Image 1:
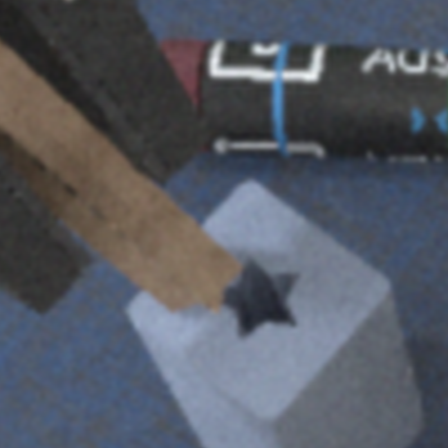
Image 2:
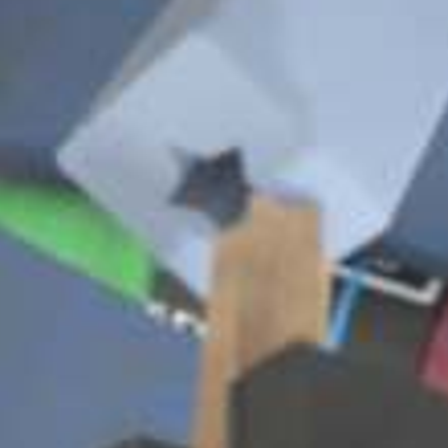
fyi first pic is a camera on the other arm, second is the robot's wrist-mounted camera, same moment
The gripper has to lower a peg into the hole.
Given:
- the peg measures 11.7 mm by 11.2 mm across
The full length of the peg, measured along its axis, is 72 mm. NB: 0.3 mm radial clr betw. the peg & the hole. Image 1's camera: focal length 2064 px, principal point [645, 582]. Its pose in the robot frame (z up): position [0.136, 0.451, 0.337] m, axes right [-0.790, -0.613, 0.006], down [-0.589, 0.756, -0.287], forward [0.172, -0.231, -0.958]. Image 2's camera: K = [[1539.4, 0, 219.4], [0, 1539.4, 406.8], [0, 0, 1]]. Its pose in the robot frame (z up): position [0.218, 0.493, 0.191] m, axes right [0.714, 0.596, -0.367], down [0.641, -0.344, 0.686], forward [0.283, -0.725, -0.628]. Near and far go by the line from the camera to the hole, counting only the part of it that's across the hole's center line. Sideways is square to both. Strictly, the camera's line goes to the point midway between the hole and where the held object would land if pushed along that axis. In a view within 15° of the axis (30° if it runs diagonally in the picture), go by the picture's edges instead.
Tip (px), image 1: [204, 281]
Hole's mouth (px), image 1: [259, 298]
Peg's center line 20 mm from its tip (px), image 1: [127, 212]
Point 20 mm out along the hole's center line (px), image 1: [231, 231]
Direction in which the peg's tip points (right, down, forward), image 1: [0.29, 0.30, 0.91]
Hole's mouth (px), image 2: [216, 189]
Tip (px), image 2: [276, 232]
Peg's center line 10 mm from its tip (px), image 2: [271, 305]
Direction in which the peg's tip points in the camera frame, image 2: [0.07, -0.76, 0.65]
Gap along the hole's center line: 2 mm
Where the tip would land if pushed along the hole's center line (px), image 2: [282, 221]
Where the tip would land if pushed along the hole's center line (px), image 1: [207, 286]

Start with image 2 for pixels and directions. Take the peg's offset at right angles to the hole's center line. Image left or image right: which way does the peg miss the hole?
Image right

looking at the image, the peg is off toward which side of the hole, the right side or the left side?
the right side

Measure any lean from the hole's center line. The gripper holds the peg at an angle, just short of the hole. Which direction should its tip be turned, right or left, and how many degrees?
Right, 17 degrees

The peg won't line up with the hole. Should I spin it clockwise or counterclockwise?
Spin it 25° counterclockwise.

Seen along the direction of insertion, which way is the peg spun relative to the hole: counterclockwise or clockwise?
It's spun clockwise.
